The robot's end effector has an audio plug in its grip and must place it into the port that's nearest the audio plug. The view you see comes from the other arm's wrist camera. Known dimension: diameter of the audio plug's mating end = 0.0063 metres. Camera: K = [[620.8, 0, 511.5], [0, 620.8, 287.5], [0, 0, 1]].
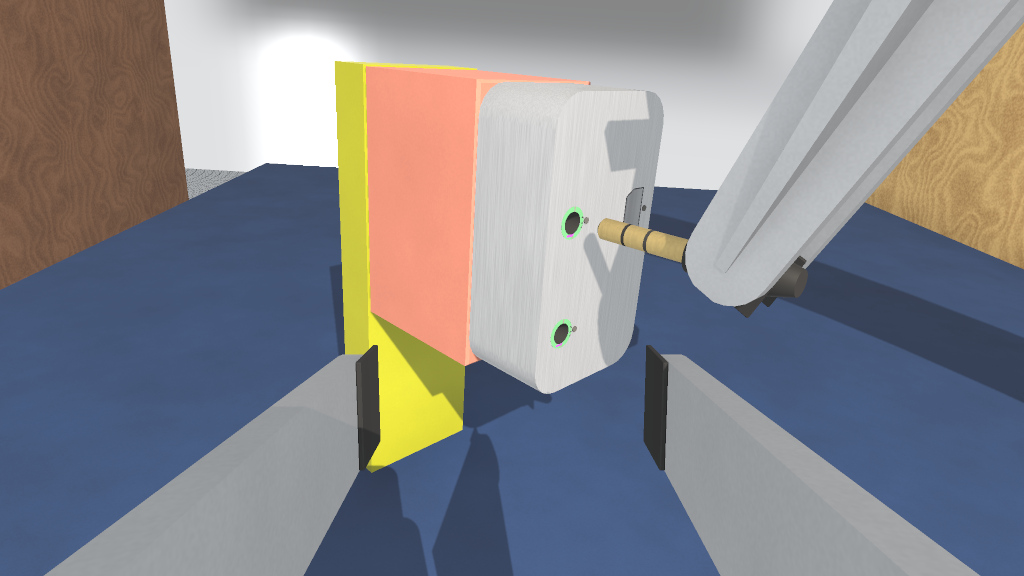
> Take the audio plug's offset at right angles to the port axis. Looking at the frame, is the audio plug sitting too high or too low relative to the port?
Too high
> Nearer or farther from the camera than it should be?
farther
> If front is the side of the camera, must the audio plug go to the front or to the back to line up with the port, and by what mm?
To the front, 4.4 mm.
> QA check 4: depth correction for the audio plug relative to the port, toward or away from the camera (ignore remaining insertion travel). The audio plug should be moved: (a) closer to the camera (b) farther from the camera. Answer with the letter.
a
